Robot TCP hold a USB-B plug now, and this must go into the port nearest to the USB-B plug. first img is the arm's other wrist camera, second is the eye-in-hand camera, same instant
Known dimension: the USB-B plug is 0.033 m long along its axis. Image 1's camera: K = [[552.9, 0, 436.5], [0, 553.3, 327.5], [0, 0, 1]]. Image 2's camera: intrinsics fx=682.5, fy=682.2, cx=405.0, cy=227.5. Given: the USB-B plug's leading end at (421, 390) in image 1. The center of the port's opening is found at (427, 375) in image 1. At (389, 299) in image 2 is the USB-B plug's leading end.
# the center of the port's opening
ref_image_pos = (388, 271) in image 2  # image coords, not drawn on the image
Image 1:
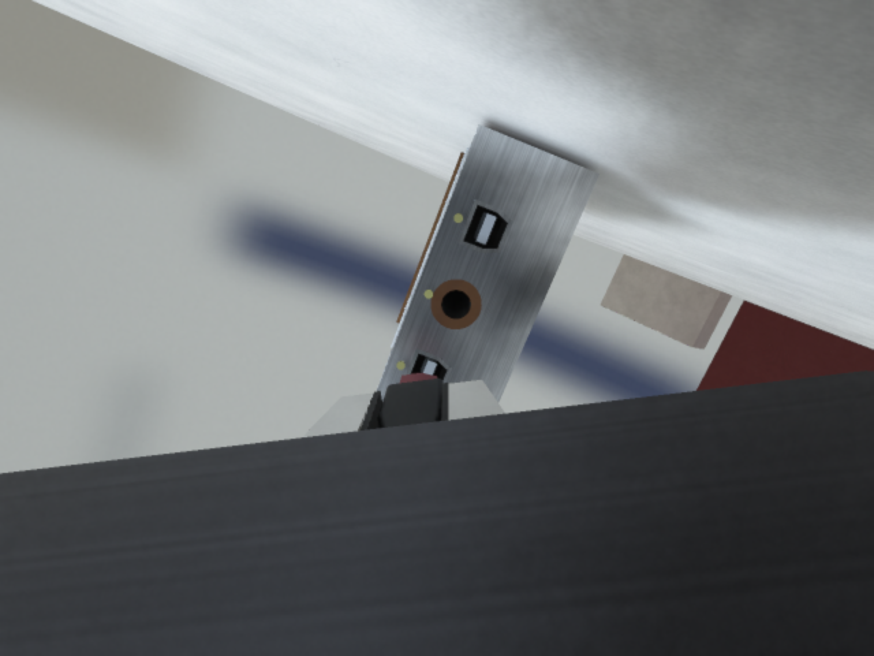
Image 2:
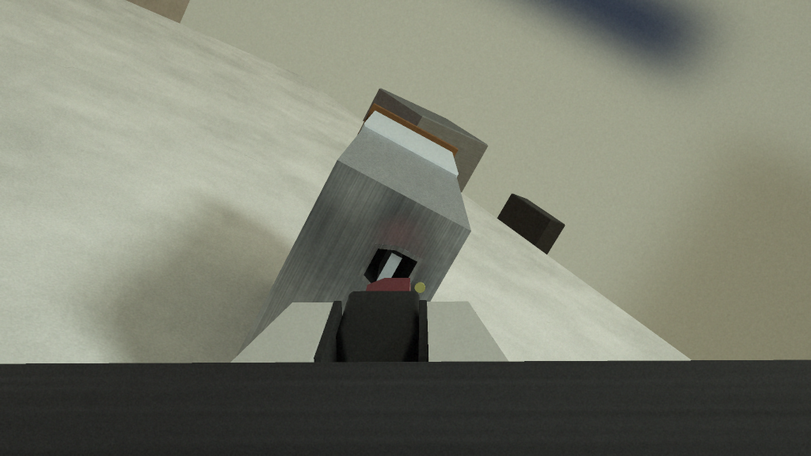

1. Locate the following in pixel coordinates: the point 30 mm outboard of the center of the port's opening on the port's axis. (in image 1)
(422, 426)
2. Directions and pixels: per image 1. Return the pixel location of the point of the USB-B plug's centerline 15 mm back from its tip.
(418, 417)
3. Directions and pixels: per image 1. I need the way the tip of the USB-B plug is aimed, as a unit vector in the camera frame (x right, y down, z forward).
[0.01, -0.22, 0.98]
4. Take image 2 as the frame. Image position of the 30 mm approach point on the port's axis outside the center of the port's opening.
(378, 334)
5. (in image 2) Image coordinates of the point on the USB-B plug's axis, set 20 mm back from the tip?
(381, 350)
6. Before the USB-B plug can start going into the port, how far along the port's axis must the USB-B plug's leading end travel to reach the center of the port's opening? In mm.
13.0 mm
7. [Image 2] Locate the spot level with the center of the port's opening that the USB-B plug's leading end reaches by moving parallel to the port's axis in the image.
(392, 275)
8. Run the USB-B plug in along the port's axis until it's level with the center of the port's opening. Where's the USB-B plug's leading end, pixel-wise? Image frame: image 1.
(424, 371)
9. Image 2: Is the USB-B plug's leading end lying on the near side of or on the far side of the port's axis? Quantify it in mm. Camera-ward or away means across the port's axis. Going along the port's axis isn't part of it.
far side, 0.8 mm
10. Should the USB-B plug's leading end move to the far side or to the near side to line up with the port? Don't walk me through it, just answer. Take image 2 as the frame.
near side
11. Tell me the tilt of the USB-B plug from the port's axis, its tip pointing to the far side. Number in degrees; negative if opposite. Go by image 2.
-1
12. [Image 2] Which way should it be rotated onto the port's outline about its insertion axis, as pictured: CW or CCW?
CW
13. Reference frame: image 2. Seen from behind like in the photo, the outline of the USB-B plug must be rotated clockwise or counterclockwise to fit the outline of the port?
clockwise
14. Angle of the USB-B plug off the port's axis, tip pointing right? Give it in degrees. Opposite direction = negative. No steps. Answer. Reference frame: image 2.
0
